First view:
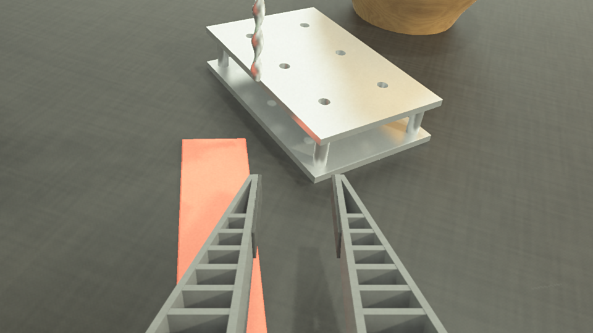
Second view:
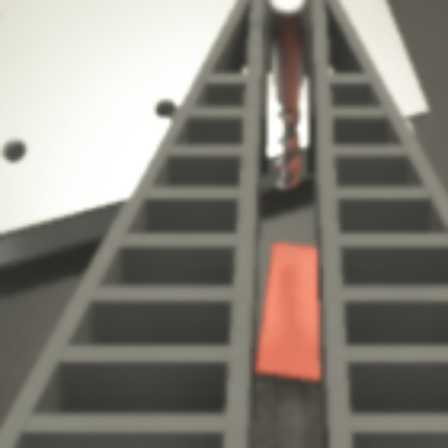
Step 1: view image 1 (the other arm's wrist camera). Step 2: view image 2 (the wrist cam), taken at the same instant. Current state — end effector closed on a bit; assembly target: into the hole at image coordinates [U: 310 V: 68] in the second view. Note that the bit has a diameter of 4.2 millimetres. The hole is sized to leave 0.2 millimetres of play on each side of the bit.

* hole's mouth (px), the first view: (324, 101)
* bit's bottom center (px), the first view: (256, 78)
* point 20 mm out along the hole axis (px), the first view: (331, 52)
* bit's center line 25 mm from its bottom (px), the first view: (258, 9)
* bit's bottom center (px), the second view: (288, 182)
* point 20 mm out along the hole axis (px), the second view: (314, 21)
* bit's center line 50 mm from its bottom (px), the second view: (288, 59)
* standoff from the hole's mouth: 9 mm
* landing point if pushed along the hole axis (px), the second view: (286, 198)
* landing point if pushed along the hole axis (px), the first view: (255, 99)

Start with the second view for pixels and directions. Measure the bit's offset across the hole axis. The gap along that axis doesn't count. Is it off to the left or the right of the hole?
left

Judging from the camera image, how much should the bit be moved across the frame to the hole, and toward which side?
2 mm toward the right

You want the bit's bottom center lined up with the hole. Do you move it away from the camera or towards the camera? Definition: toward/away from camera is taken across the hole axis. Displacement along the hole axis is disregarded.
away

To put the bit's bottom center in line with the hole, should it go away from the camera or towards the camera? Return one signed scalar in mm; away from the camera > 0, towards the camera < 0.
25
